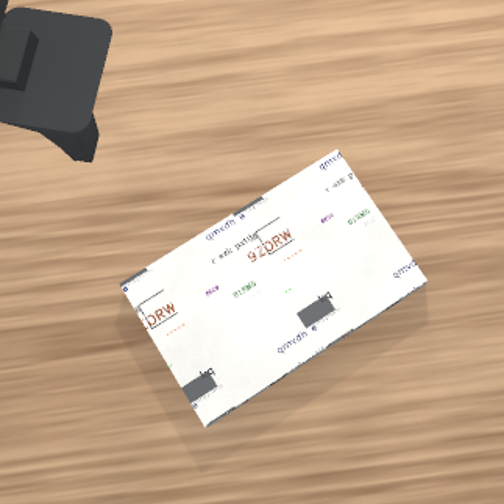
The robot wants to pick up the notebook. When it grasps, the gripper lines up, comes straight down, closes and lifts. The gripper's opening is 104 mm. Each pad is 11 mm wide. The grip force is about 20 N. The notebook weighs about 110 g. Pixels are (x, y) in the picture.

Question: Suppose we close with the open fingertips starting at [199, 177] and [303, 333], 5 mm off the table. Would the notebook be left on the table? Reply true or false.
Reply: true
